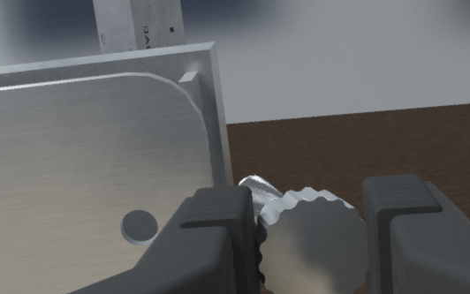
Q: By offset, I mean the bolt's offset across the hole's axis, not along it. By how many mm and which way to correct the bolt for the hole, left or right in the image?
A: 23.2 mm left
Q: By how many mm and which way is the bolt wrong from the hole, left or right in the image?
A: 23.2 mm right
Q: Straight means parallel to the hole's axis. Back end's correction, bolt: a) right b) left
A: b
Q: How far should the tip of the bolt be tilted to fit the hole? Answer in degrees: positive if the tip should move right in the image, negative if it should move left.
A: +11°
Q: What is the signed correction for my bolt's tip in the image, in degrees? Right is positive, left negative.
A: 11°
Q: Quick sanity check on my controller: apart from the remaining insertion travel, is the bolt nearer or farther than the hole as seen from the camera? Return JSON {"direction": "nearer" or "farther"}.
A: {"direction": "nearer"}
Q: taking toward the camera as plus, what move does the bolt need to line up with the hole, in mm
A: -14.5 mm
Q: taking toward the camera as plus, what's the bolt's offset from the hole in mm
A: +14.5 mm
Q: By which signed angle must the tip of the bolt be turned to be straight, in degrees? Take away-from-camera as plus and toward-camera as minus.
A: -5°
